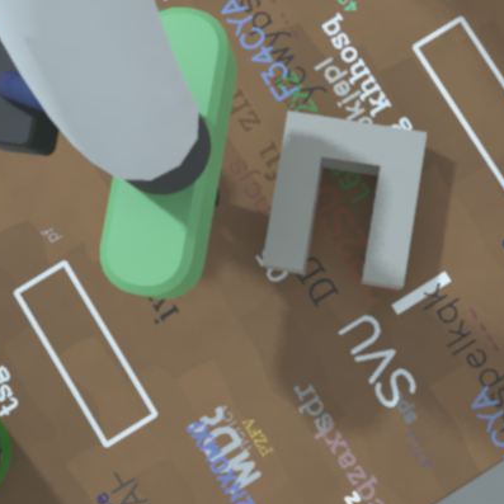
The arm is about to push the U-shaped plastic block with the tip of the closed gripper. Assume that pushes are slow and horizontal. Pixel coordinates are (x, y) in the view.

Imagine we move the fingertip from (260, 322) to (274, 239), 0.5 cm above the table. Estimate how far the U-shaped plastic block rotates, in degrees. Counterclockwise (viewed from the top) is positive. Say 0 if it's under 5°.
-13
